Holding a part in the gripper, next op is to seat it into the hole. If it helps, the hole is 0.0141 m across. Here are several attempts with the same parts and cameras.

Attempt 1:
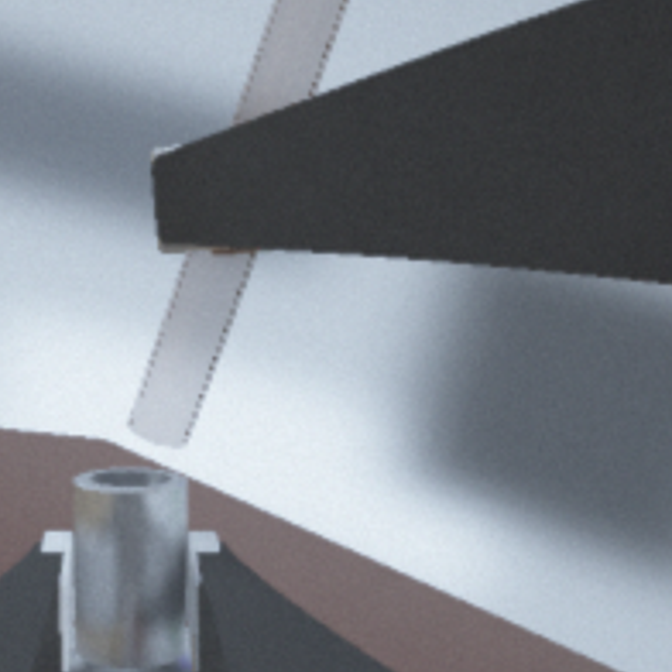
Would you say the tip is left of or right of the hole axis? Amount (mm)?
Right, 4.6 mm

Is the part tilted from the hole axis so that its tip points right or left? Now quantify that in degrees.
Left, 18.1°
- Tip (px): (157, 433)

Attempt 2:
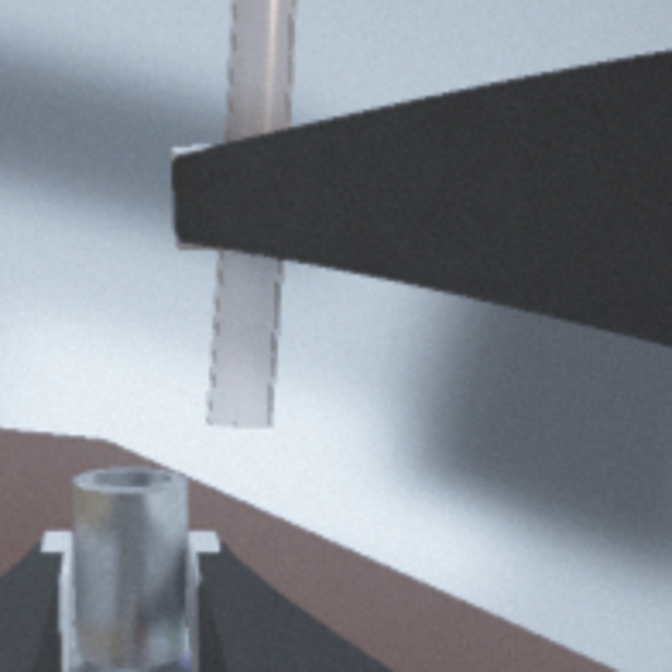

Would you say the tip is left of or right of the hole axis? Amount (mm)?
Right, 17.9 mm

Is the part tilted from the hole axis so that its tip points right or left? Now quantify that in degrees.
Left, 3.5°
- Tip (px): (238, 426)

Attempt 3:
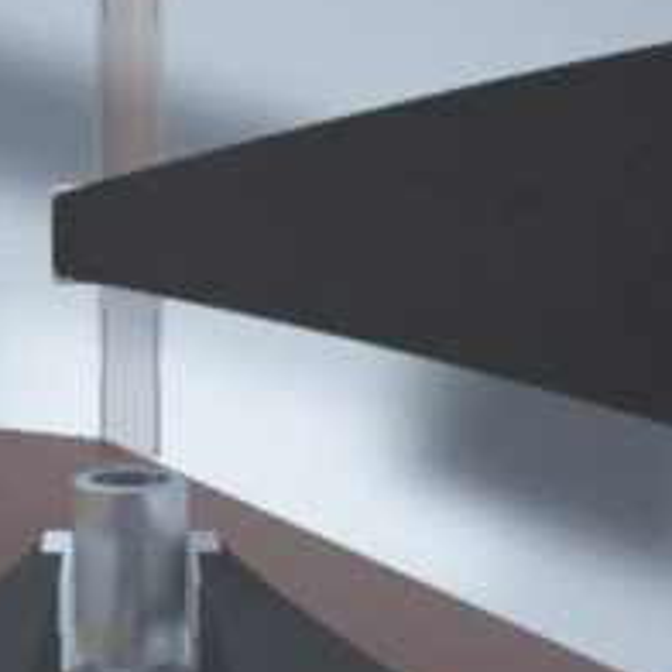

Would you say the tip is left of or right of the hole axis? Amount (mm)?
0.0 mm

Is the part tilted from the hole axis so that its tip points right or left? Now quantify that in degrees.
0.0°
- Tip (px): (130, 454)

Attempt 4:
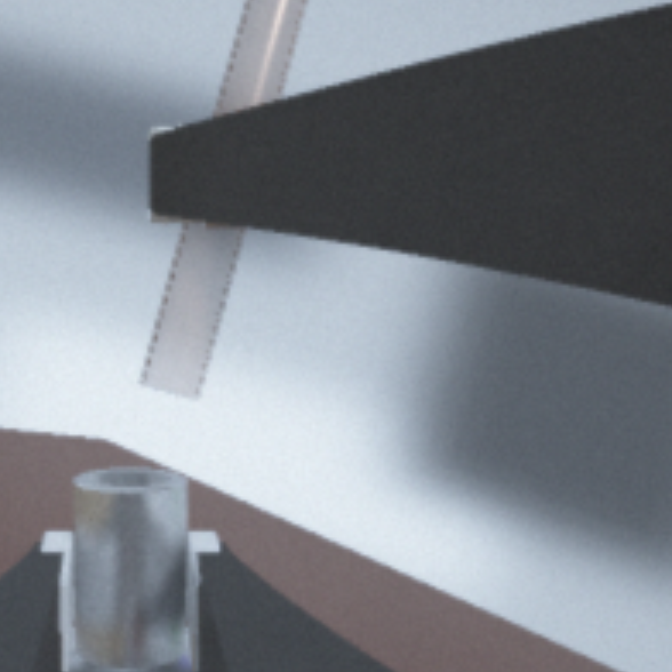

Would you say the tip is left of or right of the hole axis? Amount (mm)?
Right, 6.5 mm

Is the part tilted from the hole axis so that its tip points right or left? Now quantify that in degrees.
Left, 15.3°
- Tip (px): (168, 392)

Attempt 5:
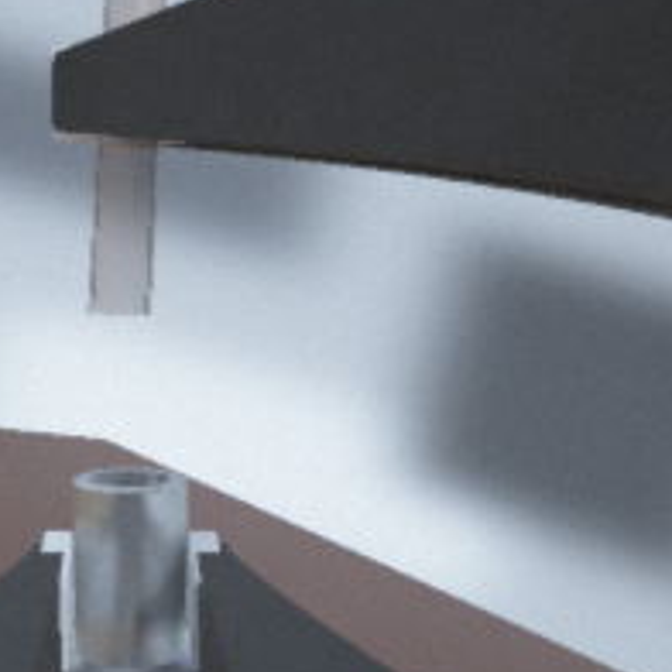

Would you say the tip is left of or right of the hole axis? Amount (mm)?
Left, 1.9 mm

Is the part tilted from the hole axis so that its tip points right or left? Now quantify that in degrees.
Left, 2.8°
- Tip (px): (119, 314)

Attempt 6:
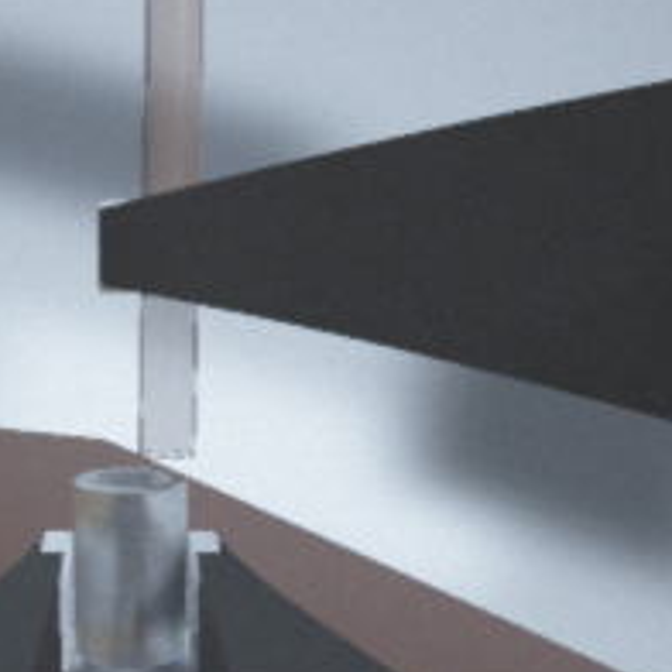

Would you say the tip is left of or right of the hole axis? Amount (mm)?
Right, 6.4 mm

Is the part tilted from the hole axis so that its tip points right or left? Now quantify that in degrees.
Left, 0.9°
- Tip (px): (166, 453)

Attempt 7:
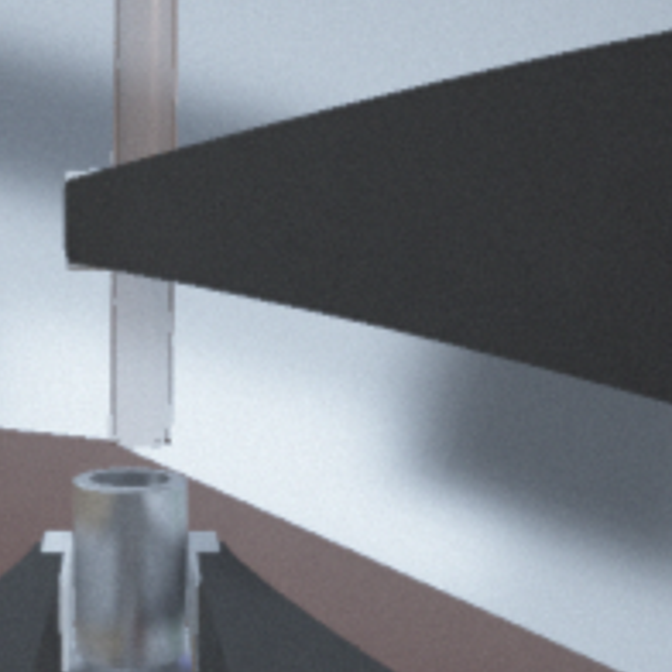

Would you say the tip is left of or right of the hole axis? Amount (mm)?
Right, 1.7 mm

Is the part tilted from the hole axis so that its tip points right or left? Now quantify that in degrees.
Left, 0.8°
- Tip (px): (140, 442)

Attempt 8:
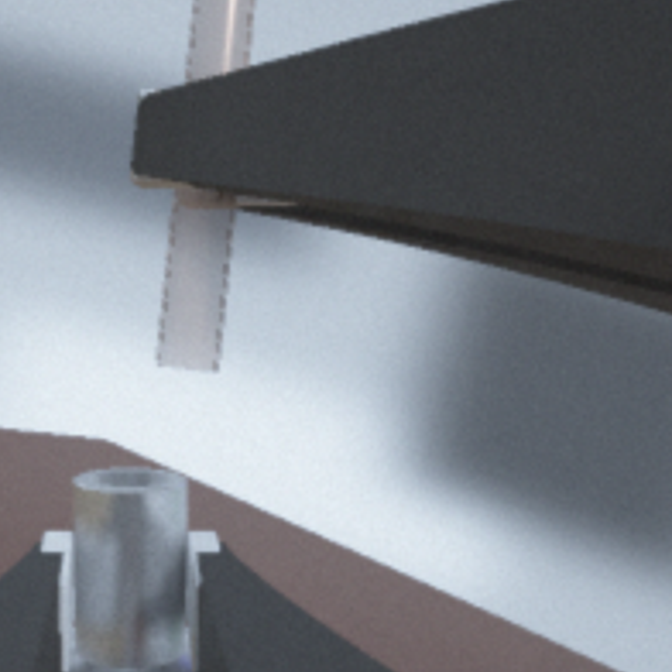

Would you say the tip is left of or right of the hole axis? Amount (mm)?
Right, 9.4 mm

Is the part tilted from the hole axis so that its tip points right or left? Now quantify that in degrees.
Left, 5.8°
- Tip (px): (186, 368)
